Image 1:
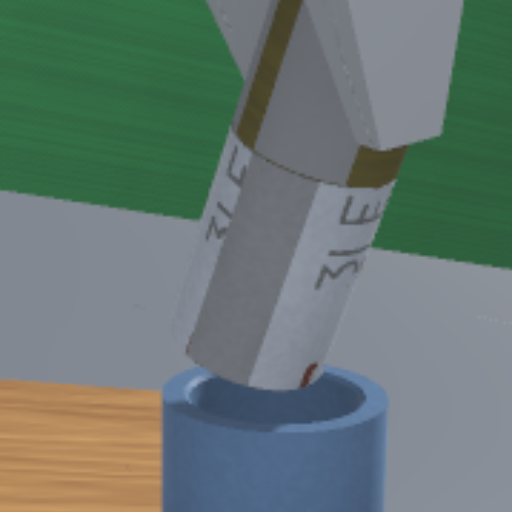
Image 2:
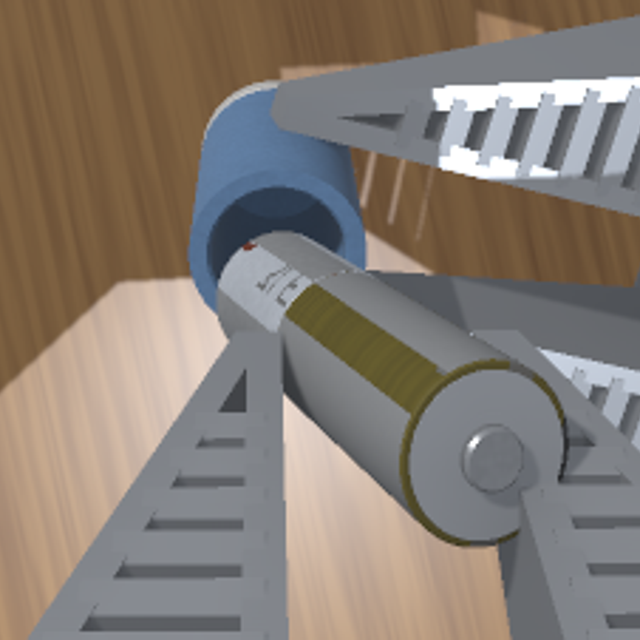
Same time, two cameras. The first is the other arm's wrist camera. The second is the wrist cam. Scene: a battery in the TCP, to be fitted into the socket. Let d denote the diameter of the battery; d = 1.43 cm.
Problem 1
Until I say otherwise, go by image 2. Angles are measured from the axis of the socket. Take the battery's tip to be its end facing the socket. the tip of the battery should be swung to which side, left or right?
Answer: right

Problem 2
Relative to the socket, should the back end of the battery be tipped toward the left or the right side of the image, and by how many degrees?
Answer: Toward the left side, 18 degrees

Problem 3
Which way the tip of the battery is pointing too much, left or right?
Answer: It points too much to the left.

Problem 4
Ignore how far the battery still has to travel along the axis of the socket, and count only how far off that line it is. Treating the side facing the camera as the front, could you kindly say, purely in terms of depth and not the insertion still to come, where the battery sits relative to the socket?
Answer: Behind it

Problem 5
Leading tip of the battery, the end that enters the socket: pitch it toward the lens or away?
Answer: Toward the lens

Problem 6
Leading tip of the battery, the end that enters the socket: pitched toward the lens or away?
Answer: Away

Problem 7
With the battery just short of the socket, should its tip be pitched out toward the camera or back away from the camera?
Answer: Out toward the camera
